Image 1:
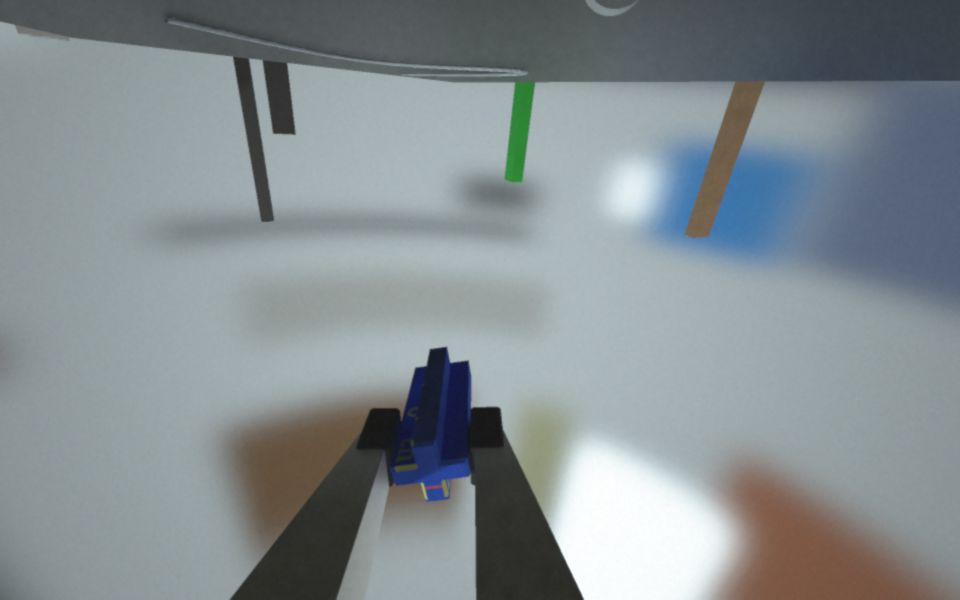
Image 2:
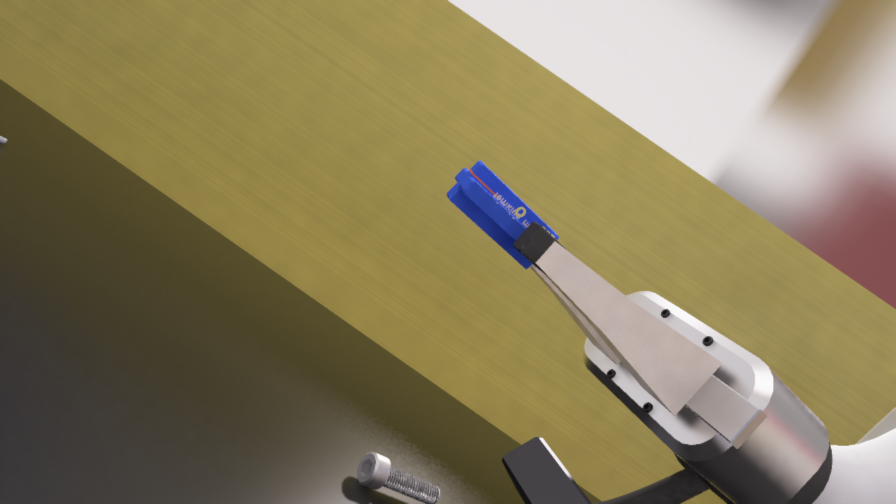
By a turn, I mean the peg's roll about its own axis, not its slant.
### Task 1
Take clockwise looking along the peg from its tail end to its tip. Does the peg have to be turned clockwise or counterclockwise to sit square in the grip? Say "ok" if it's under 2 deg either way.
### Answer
clockwise
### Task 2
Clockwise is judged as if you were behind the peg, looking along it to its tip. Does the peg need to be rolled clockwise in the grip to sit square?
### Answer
yes
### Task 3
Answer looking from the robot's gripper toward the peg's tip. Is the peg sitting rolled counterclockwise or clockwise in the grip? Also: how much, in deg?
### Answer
counterclockwise, 8 deg
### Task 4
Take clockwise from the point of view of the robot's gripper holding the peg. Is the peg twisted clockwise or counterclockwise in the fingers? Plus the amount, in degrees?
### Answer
counterclockwise, 8 deg
